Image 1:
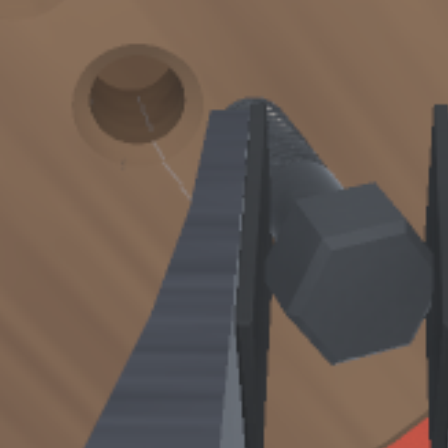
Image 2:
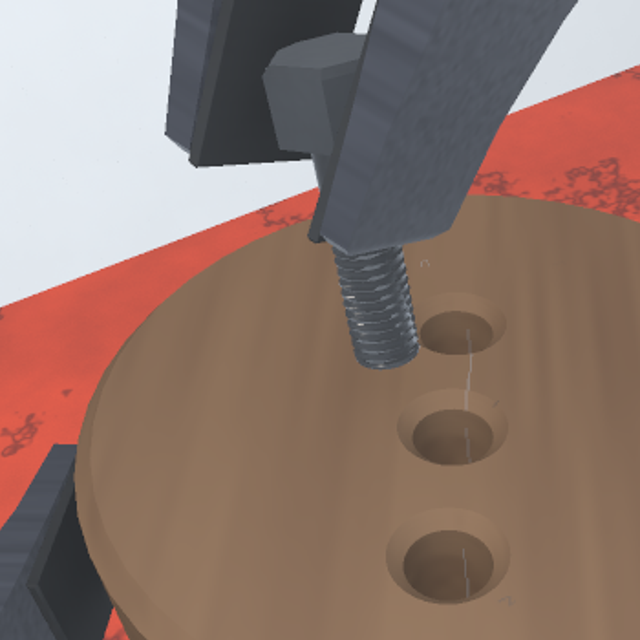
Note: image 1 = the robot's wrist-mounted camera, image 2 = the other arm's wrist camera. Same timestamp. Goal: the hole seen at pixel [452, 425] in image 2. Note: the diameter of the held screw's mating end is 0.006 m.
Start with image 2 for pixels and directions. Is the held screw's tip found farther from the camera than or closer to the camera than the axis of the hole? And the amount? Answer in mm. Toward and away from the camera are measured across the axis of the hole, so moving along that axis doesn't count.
farther, 6.0 mm

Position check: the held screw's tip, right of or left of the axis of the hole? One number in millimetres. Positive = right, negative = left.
-5.5

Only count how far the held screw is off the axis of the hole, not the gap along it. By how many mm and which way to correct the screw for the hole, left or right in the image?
5.5 mm right

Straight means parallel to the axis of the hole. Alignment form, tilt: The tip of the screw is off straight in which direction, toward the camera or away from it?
The tip is off straight by 9.4° toward the camera.

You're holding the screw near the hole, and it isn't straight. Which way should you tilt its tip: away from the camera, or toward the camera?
away

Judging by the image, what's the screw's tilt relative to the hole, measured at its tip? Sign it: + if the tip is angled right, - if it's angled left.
6.1°

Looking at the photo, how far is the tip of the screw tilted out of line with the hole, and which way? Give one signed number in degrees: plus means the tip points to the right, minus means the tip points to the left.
6.1°
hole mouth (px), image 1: [138, 106]
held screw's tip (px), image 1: [248, 131]
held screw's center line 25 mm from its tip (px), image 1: [369, 296]
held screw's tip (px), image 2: [387, 353]
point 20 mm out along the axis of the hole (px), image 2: [450, 225]
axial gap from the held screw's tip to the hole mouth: 3.5 mm
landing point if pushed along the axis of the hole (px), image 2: [390, 383]
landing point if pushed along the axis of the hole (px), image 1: [243, 114]
